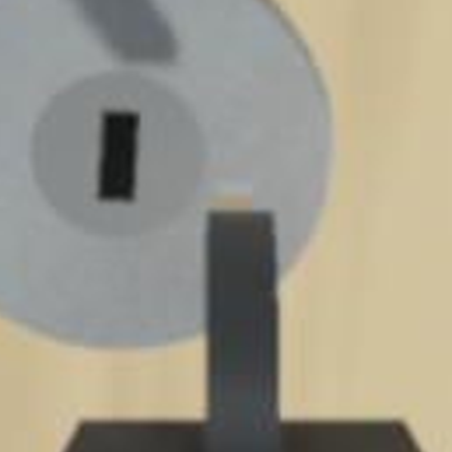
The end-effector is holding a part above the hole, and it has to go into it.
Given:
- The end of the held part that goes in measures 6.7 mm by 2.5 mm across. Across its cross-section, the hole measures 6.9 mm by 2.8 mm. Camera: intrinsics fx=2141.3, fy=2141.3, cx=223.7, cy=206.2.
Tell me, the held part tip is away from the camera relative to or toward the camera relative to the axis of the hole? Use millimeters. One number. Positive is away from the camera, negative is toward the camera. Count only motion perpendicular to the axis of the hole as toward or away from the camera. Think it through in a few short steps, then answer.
Tip at (234, 195), hole at (118, 156)
Gap along the axis ≈ 9.8 mm
Pushed straight in, it lands at (233, 149)
Its miss has a component of 12.6 px toward the camera
Scale that way ≈ 13.13 px/mm
Offset = 12.6 / 13.13 = 1.0 mm
Final answer: -1.0
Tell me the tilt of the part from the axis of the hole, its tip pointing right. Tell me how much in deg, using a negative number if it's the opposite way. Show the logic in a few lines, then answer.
Tip at (234, 195)
30 mm back along its center line: (239, 379)
If it were straight, that would be at (239, 379)
The difference has a component of 0.0 px right
At about 18.26 px/mm, that's 0.0 / 18.26 = 0.0 mm
Its rear end leans asin(0.0 / 30) = 0° that way
Final answer: 0
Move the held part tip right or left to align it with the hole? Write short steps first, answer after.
Tip at (234, 195), hole at (118, 156)
Gap along the axis ≈ 9.8 mm
Pushed straight in, it lands at (233, 149)
Its miss has a component of 114.3 px right
Scale that way ≈ 13.85 px/mm
Offset = 114.3 / 13.85 = 8.3 mm
Final answer: left
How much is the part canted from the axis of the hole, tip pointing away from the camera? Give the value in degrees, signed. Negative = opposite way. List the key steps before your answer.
If it were straight, the part would be seen about 20° from end-on
It's seen about 20° from end-on
Its rear end leans 20 - 20 = 0°
Final answer: 0
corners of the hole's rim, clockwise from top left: (101, 109), (140, 111), (134, 202), (96, 200)
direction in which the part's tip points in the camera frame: [0.00, -0.34, 0.94]
